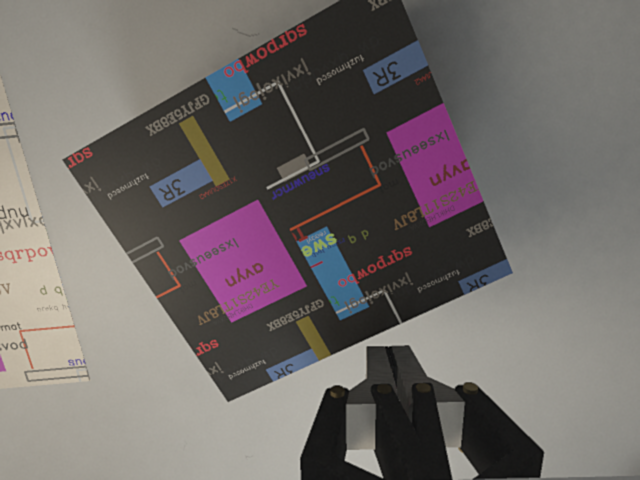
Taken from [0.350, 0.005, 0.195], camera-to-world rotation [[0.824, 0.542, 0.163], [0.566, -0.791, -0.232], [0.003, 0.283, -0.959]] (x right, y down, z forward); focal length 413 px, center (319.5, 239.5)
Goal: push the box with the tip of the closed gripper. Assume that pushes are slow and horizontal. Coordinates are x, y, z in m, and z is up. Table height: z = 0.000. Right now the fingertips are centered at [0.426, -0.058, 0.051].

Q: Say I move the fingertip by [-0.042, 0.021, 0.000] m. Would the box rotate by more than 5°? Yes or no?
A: No

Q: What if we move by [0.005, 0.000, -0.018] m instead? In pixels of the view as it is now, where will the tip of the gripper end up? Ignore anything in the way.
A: [390, 347]
